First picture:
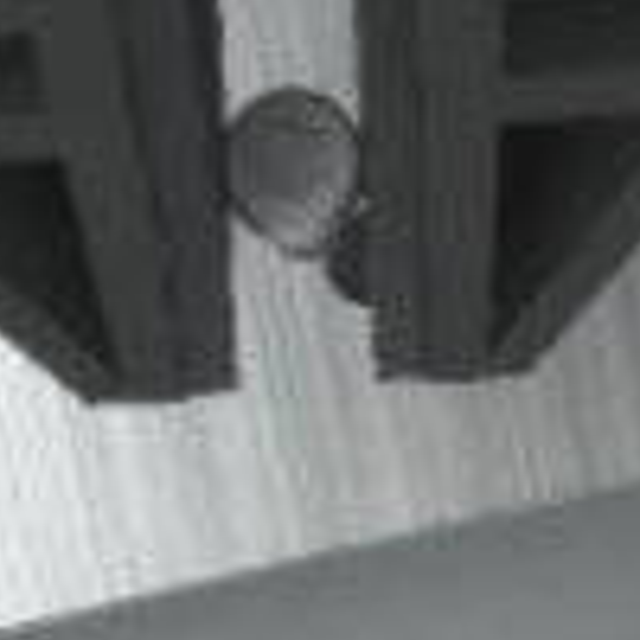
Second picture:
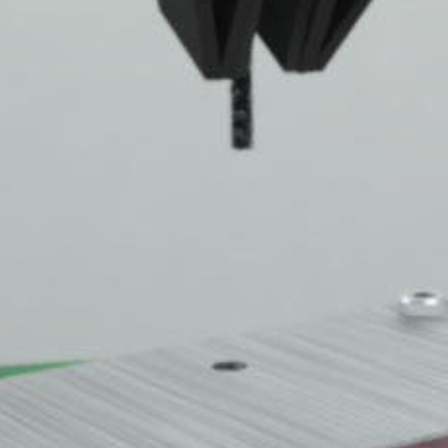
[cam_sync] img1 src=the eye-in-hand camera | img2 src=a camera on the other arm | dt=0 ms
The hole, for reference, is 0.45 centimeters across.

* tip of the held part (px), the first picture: x=304, y=223
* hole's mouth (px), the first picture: x=371, y=258
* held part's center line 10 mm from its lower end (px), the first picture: x=298, y=195
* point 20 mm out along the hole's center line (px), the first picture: x=371, y=215
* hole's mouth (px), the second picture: x=229, y=366
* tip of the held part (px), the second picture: x=242, y=148
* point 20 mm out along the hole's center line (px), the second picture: x=225, y=203
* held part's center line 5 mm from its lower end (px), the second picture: x=241, y=106
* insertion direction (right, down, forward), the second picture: [0.04, 0.96, 0.29]
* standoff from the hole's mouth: 26 mm
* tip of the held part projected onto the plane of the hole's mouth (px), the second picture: x=246, y=362
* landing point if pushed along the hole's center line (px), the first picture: x=317, y=277

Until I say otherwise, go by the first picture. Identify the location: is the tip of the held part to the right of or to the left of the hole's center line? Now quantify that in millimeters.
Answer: left, 3 mm

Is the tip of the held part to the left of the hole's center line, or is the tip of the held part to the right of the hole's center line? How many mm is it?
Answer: left, 3 mm

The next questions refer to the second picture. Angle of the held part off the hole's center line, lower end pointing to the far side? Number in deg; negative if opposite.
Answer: 0

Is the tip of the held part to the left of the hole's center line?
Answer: no

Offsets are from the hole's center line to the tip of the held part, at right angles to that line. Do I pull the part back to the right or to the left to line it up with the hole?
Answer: left
